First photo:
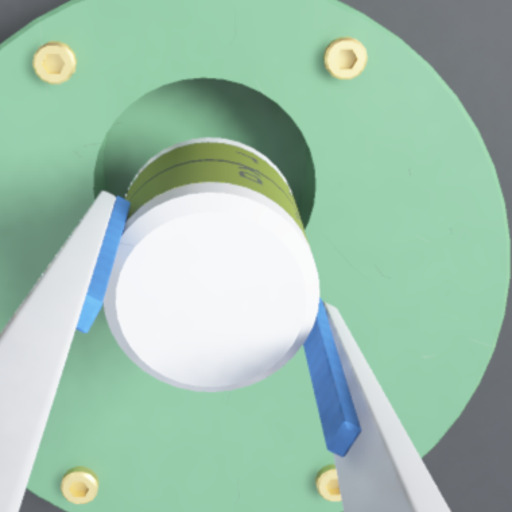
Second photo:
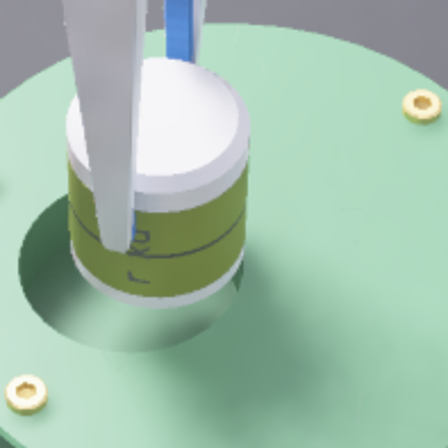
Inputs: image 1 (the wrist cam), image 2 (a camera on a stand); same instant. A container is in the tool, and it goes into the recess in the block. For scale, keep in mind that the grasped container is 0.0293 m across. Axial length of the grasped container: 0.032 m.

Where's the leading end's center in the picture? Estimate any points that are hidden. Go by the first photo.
(209, 217)
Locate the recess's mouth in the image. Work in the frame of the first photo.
(204, 187)
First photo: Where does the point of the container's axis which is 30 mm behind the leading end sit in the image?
(210, 294)
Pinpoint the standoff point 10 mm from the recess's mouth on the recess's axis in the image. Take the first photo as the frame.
(204, 206)
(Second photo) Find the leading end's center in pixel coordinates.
(157, 248)
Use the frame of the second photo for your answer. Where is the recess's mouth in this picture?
(130, 262)
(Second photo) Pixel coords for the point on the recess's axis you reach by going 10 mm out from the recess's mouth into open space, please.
(129, 224)
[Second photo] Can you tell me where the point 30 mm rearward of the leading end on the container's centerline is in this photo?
(158, 125)
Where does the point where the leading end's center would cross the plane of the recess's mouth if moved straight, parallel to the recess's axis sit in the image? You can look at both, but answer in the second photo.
(157, 255)
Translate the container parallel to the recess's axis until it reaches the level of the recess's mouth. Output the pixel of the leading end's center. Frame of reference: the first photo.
(208, 214)
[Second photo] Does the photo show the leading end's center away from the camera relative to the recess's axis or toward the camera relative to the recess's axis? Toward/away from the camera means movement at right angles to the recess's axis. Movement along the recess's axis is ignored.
Away
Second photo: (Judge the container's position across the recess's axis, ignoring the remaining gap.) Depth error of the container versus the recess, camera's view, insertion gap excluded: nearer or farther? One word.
farther
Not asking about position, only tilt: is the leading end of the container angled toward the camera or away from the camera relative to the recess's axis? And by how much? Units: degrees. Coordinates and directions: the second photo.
Toward, 1°
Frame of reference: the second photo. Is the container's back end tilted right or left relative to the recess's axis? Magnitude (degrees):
Right, 1°
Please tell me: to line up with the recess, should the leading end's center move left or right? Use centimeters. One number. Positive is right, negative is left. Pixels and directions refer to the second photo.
-0.5
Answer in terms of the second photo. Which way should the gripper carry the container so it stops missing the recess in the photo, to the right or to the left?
It should carry it to the left.
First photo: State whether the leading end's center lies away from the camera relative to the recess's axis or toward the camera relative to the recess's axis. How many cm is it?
Away, 0.5 cm
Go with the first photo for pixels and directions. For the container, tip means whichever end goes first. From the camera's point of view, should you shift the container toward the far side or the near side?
The near side
